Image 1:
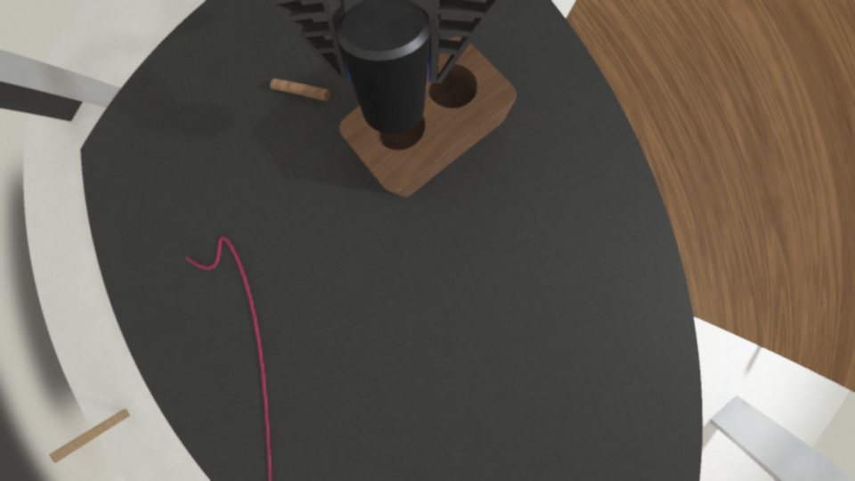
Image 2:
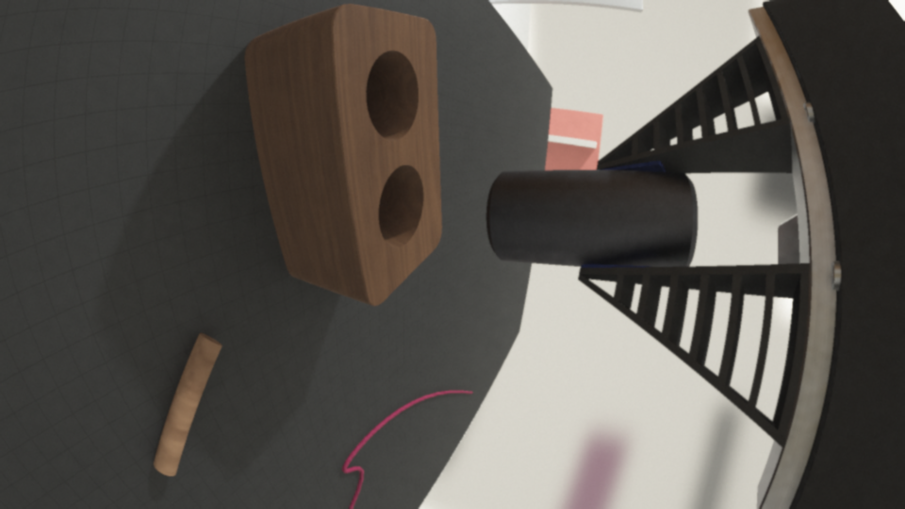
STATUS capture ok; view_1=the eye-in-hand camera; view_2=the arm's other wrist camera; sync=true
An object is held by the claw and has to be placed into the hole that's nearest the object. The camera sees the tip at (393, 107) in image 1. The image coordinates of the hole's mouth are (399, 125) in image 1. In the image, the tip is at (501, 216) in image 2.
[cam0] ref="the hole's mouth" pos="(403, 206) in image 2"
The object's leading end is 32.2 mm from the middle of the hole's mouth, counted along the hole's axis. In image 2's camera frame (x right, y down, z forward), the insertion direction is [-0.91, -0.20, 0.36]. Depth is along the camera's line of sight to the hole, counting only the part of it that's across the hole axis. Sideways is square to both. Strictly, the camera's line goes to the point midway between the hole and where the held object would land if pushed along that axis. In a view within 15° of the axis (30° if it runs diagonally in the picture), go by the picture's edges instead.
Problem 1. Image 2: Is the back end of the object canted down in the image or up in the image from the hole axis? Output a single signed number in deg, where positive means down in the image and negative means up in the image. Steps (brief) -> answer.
Tip at (501, 216)
50 mm back along its center line: (674, 223)
If it were straight, that would be at (667, 249)
The difference has a component of 26.1 px up in the image
At about 3.67 px/mm, that's 26.1 / 3.67 = 7.1 mm
Its back end leans asin(7.1 / 50) = 8° that way, so its tip points down in the image
=> -8
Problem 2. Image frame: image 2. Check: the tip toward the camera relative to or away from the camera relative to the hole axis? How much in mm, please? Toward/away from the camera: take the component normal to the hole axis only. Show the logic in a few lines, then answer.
Image 2: tip at (501, 216), hole at (403, 206)
Image 1: tip at (393, 107), hole at (399, 125)
Let g be the gap along the axis, d the offset away from image 2's camera, and s the offset downward in image 2
s ≈ -2.0 mm
In image 2 it looks 28.8 mm out along the axis: 0.86 g + 0.52 d + 0.01 s = 28.8
In image 1 it looks 8.0 mm out along the axis: 0.33 g - 0.91 d + 0.23 s = 8.0
Solving: g = 32.1 mm, d = 2.3 mm
=> Away, 2.3 mm
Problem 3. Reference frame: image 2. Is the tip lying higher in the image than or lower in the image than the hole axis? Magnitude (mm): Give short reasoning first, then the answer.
Tip at (501, 216), hole at (403, 206)
Gap along the axis ≈ 32.2 mm
Pushed straight in, it lands at (407, 201)
Its miss has a component of 6.0 px up in the image
Scale that way ≈ 3.02 px/mm
Offset = 6.0 / 3.02 = 2.0 mm
=> Higher, 2.0 mm
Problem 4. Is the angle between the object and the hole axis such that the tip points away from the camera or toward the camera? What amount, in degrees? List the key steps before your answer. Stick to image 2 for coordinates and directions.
If it were straight, the object would be seen about 76° from end-on
It's seen about 70° from end-on
Its back end leans 76 - 70 = 6° toward the camera, so its tip points away from the camera
=> Away, 6 degrees
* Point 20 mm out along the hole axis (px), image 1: (392, 113)
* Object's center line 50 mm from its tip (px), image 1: (384, 30)
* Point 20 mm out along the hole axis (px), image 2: (459, 215)
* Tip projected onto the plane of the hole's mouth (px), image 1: (404, 128)
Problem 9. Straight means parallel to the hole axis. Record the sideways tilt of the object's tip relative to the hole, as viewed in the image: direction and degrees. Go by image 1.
Left, 9°
